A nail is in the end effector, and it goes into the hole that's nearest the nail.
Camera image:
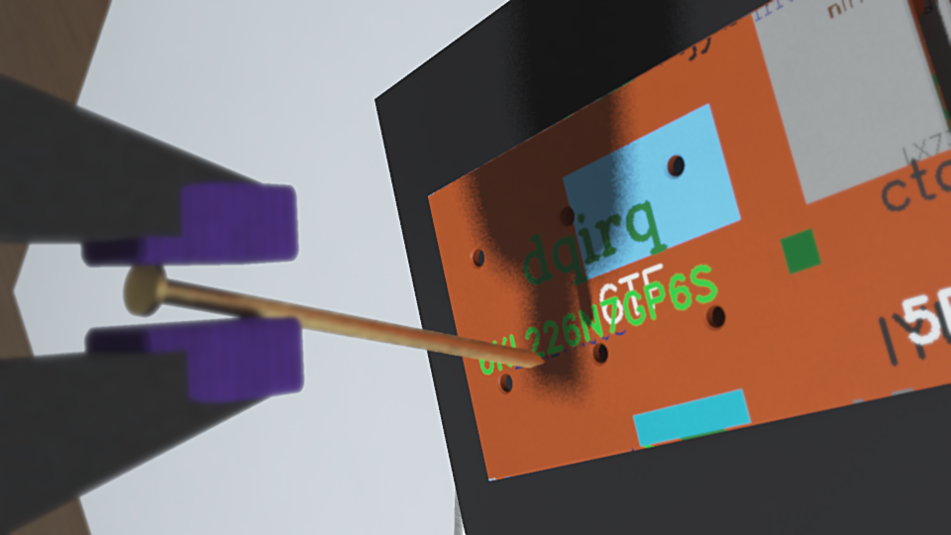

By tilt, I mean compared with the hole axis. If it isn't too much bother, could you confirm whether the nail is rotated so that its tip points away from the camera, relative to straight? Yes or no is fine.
Yes
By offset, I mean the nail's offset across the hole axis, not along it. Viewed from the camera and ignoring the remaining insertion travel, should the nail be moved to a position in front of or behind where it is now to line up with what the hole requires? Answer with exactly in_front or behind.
behind
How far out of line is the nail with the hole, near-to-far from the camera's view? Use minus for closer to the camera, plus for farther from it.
-2.2 mm
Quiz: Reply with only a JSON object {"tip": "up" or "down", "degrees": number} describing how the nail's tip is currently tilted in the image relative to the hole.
{"tip": "down", "degrees": 10}
